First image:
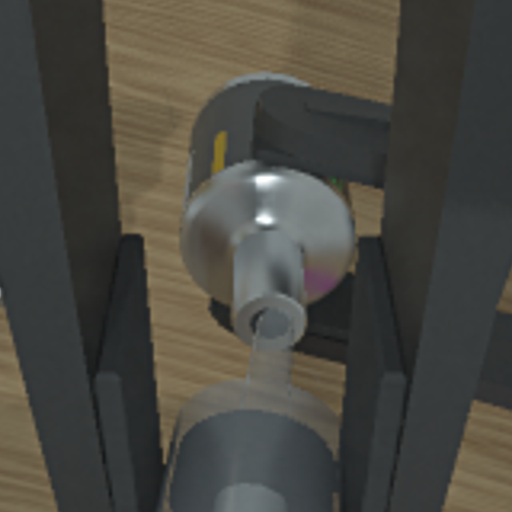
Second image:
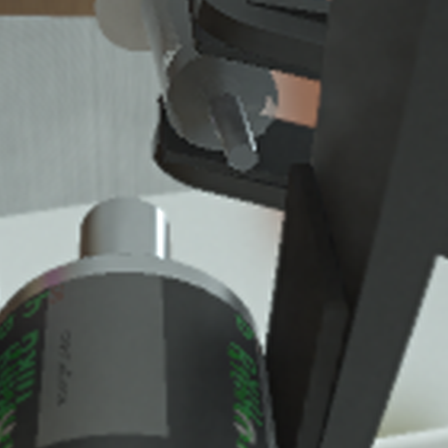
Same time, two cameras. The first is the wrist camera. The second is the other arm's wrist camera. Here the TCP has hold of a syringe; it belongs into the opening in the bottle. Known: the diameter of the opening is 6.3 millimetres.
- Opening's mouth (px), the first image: (269, 324)
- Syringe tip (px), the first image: (276, 322)
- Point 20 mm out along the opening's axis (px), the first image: (271, 406)
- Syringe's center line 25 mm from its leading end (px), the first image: (256, 465)
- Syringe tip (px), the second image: (242, 157)
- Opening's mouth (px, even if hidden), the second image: (124, 230)
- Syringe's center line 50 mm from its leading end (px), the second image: (200, 43)
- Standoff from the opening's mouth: 24.2 mm
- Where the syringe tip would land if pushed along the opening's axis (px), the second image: (258, 254)
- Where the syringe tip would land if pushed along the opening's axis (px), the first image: (273, 225)

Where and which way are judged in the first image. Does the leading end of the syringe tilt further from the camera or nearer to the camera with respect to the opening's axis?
Nearer

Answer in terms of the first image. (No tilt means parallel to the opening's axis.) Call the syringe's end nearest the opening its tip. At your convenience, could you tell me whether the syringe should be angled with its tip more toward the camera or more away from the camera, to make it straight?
Away

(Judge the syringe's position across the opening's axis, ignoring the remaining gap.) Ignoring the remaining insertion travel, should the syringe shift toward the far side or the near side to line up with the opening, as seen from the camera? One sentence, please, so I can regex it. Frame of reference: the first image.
It should shift toward the far side.

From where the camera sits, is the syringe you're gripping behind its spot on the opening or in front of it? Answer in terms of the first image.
In front

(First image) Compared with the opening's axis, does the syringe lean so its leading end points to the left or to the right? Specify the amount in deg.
Right, 6 degrees

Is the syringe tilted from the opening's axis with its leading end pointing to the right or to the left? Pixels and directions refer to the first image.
Right

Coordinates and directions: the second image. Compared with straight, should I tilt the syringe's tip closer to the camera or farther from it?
Farther from the camera.
